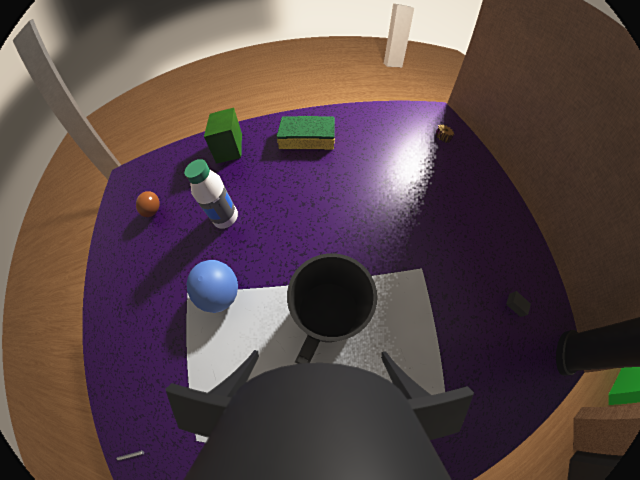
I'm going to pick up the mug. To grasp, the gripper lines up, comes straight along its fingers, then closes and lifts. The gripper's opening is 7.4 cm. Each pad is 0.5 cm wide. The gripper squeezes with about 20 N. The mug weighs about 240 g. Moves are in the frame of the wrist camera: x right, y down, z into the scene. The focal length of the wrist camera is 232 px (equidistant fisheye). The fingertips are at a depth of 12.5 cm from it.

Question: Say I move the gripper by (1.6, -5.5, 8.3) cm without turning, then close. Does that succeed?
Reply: No.
